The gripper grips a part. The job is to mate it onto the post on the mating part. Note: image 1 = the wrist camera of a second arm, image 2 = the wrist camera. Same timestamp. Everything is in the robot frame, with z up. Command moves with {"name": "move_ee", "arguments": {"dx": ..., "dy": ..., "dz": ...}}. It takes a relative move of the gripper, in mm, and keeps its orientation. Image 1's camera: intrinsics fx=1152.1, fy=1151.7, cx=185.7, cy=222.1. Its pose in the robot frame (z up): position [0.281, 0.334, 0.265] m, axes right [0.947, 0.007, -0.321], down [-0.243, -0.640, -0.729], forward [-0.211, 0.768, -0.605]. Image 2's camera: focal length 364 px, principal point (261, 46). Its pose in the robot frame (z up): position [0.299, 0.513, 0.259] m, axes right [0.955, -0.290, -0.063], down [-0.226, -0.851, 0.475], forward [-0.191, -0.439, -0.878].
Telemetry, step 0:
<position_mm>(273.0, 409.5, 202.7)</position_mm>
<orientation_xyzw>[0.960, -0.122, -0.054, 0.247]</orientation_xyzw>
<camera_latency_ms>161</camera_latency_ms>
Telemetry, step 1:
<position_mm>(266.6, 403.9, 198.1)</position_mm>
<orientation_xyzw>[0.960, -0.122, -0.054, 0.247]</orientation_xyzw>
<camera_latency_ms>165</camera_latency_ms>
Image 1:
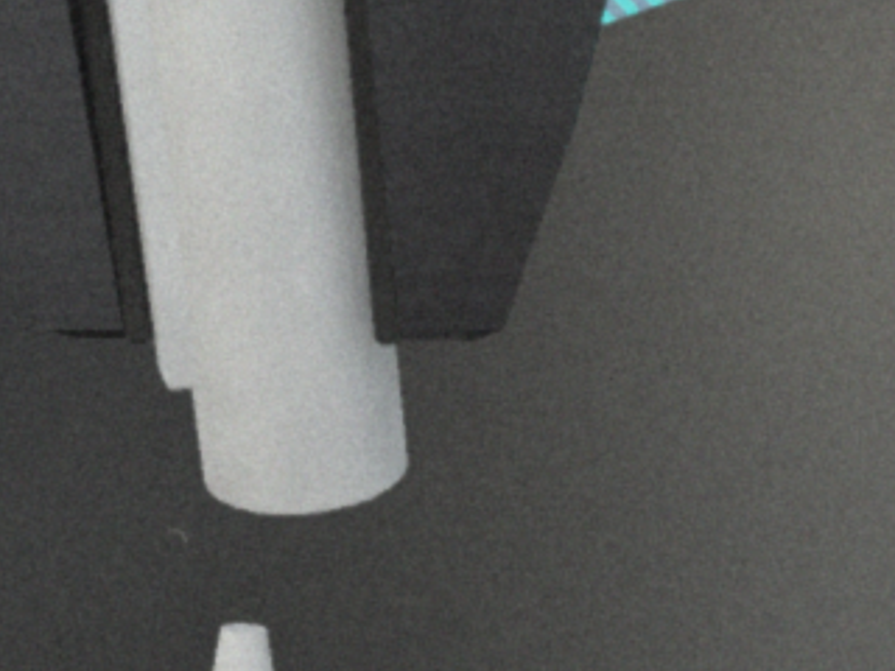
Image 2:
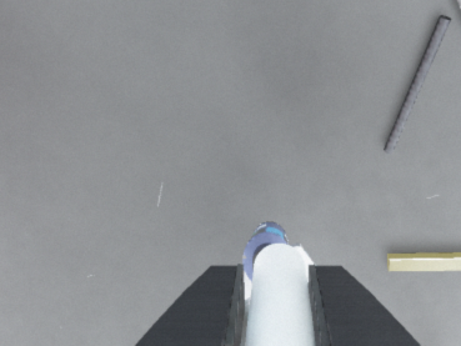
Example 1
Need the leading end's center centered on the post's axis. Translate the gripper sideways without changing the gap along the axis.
{"name": "move_ee", "arguments": {"dx": -4.8, "dy": 0.0, "dz": 1.7}}
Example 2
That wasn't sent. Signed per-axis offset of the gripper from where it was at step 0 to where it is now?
(-6.4, -5.6, -4.6)
